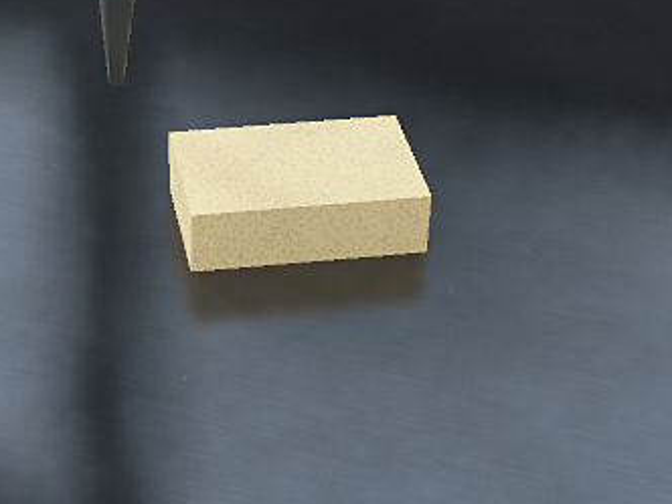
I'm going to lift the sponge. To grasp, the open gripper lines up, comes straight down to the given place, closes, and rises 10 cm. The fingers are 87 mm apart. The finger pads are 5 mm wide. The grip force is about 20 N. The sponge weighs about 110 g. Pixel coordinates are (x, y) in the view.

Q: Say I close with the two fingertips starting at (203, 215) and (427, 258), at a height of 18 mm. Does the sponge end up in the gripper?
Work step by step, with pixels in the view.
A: Way in: a finger hits the sponge at (203, 195).
Answer: No
